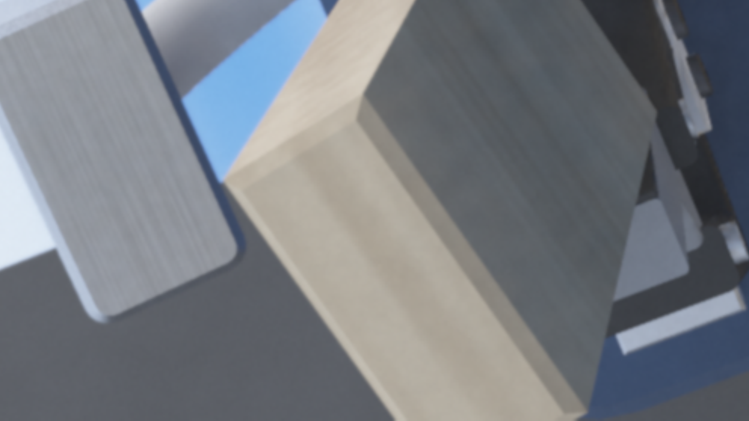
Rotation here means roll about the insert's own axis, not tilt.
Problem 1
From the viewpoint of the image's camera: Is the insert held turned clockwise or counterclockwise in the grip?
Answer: counterclockwise

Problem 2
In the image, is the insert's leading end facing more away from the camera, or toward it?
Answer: toward
